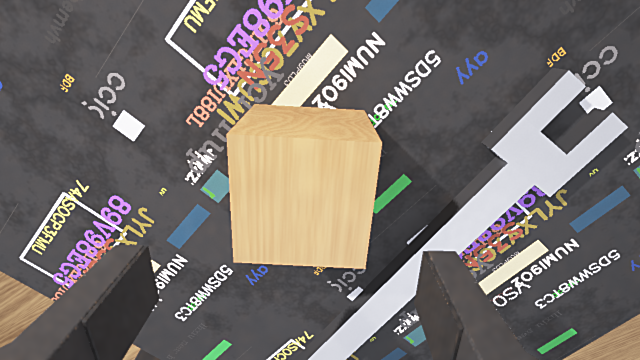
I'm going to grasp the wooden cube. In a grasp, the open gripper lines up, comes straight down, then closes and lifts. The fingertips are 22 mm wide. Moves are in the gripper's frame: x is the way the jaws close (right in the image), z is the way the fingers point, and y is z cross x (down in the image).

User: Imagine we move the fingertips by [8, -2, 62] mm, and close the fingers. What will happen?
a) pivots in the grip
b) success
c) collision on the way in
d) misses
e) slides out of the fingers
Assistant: b
